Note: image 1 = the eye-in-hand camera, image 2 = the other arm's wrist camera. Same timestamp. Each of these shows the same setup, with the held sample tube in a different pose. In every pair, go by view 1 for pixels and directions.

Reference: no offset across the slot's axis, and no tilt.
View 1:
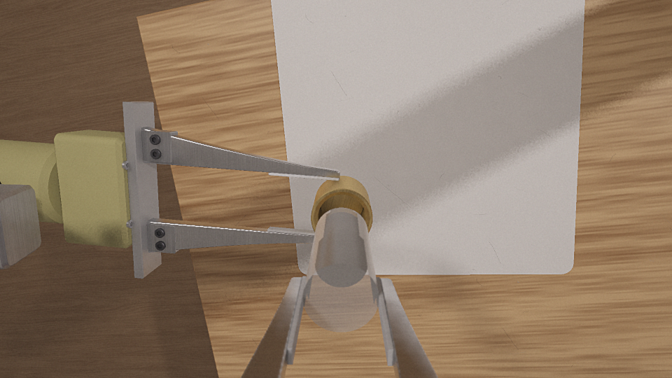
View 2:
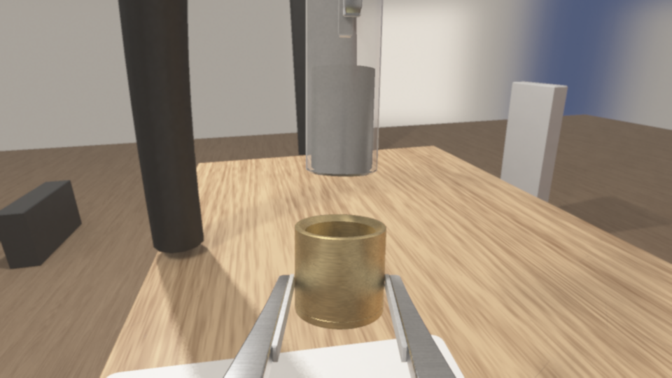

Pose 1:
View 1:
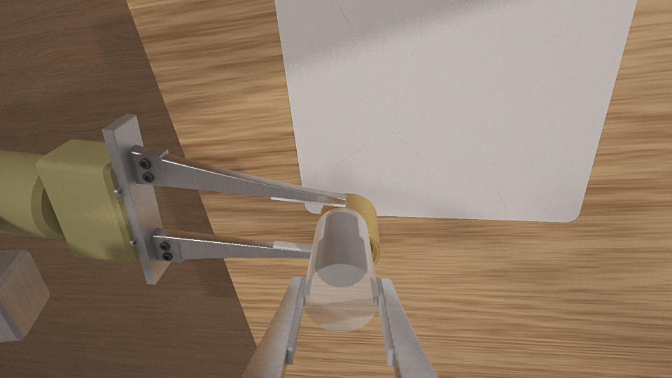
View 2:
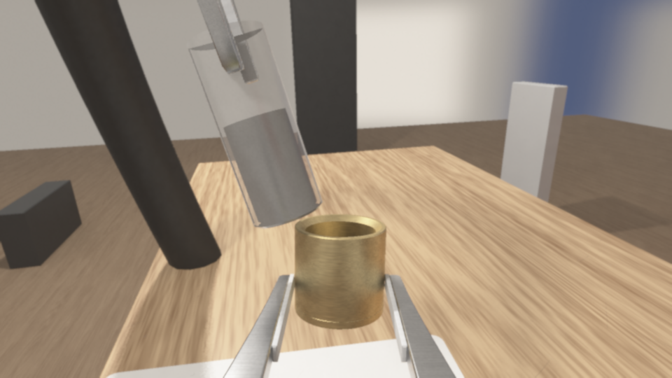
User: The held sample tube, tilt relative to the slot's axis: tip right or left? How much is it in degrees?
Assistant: 1° left

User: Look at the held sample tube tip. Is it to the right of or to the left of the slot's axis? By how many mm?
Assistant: 3.4 mm left

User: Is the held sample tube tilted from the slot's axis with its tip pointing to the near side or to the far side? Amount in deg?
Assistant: 19° to the far side
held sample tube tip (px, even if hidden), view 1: (341, 231)
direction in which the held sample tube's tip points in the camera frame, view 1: [0.01, -0.25, 0.97]

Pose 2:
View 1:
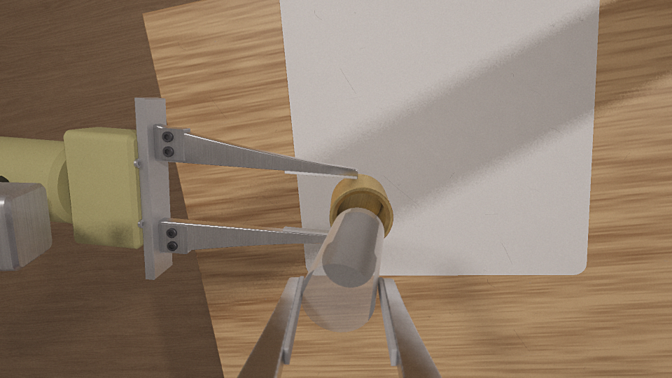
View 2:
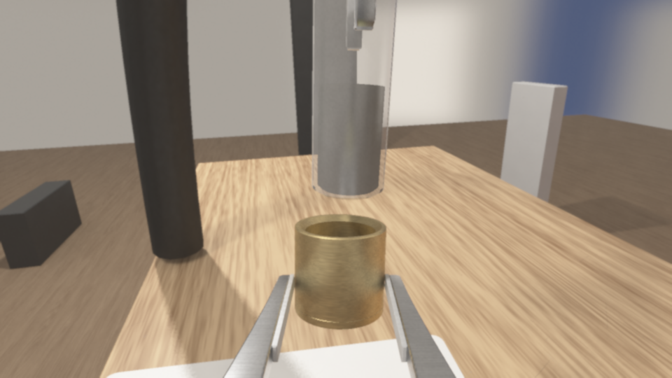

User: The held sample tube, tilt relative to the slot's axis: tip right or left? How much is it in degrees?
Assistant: 8° right

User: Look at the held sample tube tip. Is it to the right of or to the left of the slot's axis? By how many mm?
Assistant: 2.3 mm left
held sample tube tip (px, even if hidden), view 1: (358, 231)
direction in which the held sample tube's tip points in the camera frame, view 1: [0.16, -0.25, 0.95]

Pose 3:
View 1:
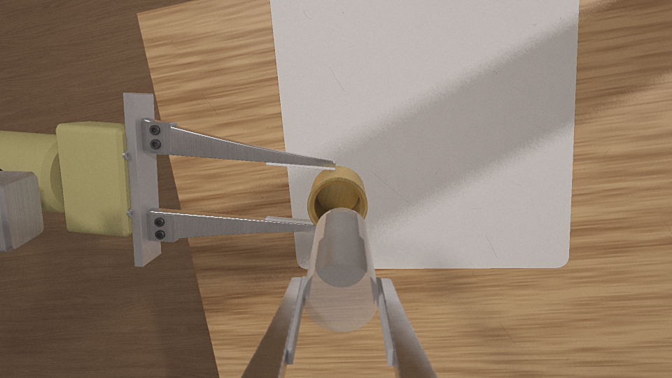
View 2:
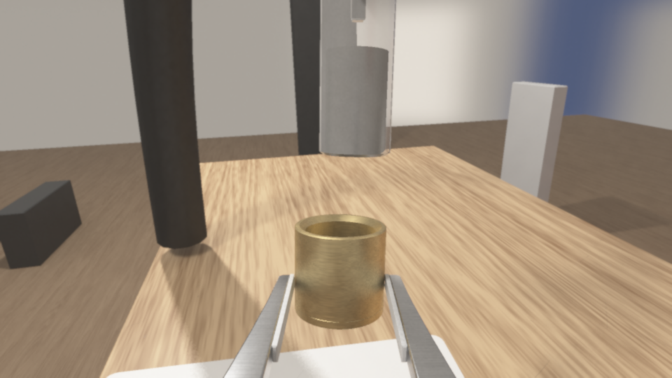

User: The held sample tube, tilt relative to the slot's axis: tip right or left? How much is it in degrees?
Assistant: 0°

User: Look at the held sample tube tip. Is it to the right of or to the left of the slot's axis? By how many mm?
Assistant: 2.5 mm right

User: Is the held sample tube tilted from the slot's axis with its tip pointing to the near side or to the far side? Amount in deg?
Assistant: 0°
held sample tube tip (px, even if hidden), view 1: (341, 231)
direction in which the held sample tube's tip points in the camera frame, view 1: [0.01, -0.25, 0.97]

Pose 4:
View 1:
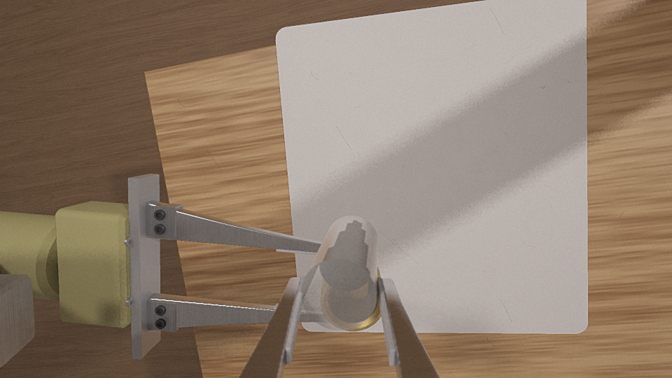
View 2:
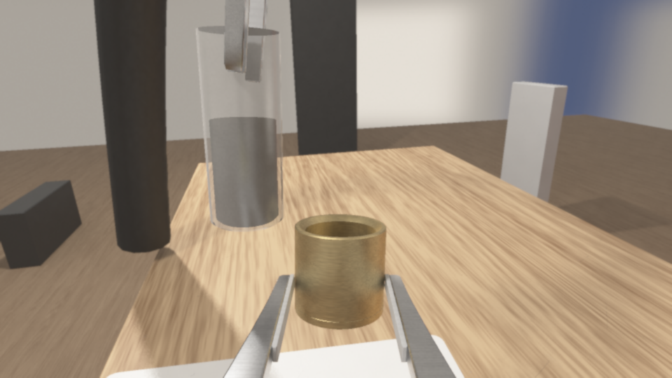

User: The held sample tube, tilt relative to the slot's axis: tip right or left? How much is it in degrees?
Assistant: 6° right

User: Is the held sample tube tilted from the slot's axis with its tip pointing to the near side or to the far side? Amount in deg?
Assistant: 1° to the far side
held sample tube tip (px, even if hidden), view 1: (352, 240)
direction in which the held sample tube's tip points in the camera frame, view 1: [0.11, -0.17, 0.98]
